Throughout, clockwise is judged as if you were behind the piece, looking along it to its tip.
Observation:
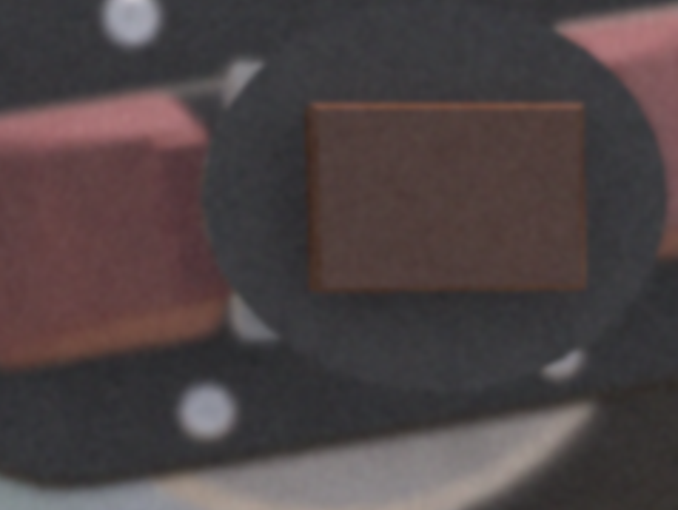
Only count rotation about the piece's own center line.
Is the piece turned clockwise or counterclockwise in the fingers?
counterclockwise

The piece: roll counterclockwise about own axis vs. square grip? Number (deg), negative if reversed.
9
